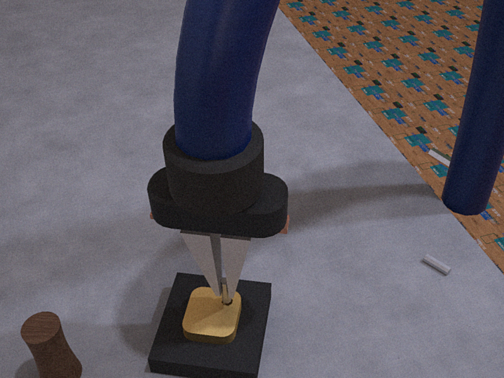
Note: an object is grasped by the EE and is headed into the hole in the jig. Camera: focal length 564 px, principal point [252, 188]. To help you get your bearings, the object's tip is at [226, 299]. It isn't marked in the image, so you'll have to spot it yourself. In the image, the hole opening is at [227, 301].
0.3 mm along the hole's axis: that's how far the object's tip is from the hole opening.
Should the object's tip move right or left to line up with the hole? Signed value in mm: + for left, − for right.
-0.3
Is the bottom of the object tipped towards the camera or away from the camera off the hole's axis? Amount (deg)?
2° away
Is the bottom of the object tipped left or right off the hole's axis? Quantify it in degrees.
0°
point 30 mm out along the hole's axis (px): [225, 280]
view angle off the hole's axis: 38°
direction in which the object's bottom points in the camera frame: [0.02, 0.73, 0.68]
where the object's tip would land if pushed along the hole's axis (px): [226, 300]
